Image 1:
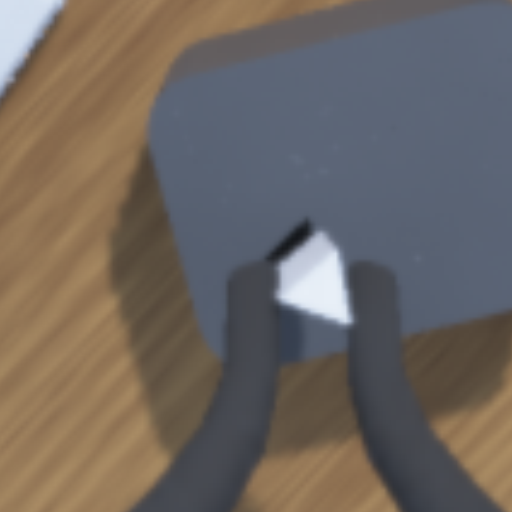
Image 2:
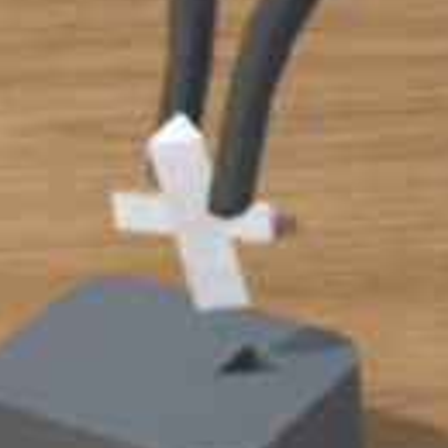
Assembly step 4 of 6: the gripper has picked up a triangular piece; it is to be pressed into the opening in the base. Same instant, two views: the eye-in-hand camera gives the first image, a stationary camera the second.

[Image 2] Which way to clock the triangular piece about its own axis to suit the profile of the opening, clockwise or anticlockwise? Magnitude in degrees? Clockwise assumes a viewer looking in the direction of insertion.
4° anticlockwise
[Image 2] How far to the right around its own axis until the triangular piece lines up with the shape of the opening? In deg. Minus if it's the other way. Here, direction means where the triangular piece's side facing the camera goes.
4
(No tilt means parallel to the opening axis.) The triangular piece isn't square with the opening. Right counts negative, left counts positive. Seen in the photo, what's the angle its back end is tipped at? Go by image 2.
10°
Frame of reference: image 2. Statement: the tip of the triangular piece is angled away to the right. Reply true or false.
true
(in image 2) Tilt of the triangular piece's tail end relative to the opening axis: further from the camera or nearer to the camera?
nearer
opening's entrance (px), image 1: (296, 256)
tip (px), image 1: (308, 265)
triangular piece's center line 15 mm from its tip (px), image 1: (314, 277)
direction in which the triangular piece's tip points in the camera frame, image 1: [-0.04, 0.01, 1.00]
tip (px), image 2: (225, 298)
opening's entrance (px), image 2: (247, 362)
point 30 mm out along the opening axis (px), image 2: (234, 184)
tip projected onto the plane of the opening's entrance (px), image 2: (230, 365)
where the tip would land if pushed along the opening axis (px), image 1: (307, 239)
